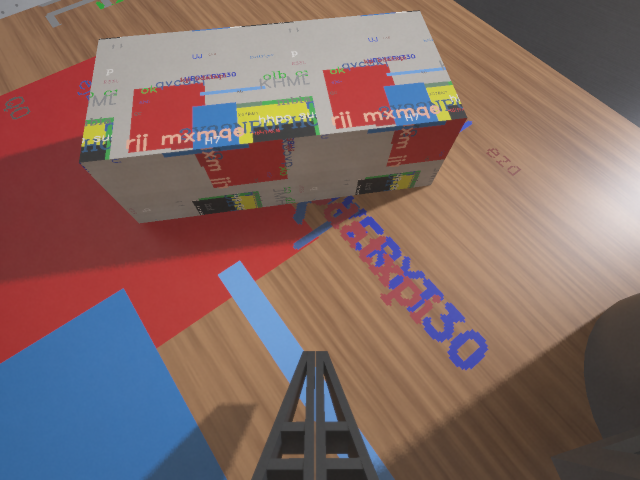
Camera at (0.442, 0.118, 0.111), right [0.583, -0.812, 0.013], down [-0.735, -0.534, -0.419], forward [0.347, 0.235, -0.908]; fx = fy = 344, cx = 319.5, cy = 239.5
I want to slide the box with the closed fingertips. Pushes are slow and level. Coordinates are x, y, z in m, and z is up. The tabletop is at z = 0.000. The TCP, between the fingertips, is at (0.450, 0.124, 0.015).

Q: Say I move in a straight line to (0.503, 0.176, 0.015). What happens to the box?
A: It slides along with almost no turn.

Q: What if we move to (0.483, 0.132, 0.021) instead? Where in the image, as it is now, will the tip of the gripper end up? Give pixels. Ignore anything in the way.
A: (359, 239)
